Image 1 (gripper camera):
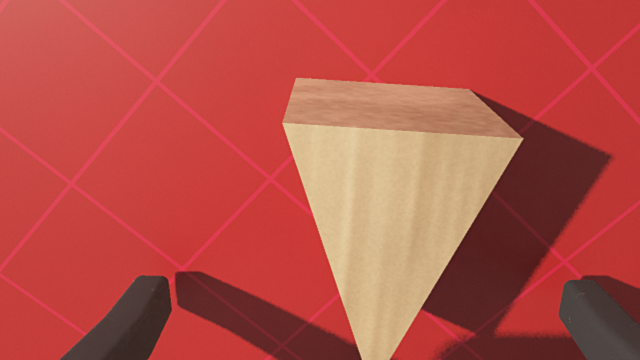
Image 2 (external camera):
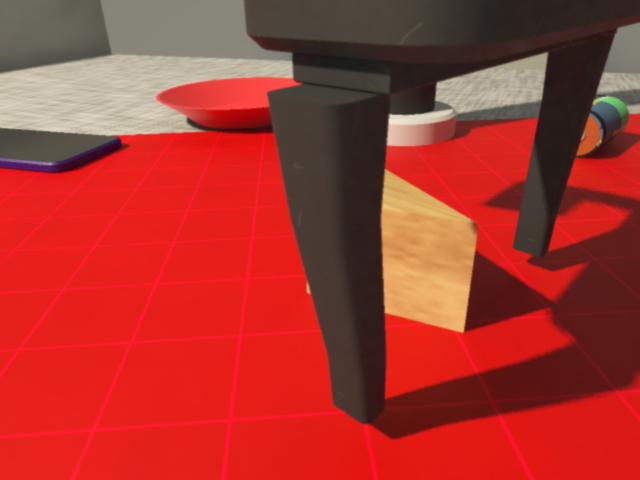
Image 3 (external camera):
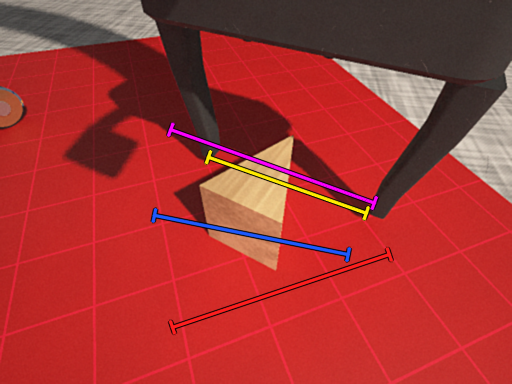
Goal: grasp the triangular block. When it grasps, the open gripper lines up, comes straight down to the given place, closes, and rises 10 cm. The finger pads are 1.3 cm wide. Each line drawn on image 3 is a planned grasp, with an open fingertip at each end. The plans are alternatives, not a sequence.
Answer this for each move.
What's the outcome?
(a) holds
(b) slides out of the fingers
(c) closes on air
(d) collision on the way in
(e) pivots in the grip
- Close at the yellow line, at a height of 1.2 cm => a
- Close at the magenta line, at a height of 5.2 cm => c
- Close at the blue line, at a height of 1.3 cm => a
